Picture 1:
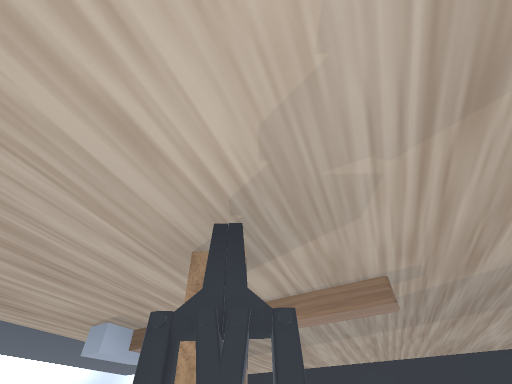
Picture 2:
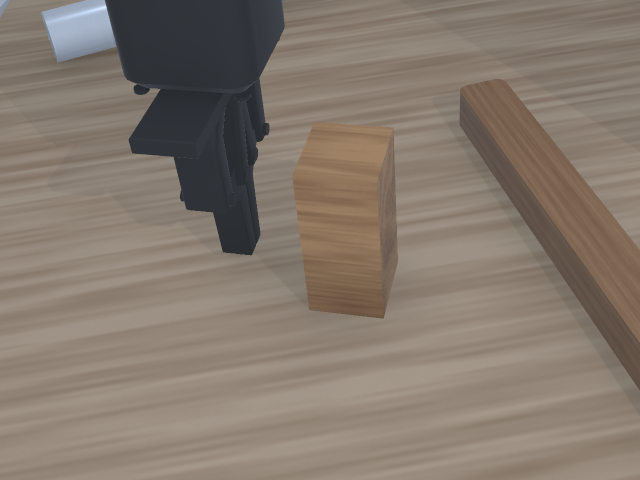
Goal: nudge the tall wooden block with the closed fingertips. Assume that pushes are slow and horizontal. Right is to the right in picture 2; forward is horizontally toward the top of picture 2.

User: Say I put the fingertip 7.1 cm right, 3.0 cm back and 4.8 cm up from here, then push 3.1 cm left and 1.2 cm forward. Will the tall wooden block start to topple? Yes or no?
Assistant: Yes
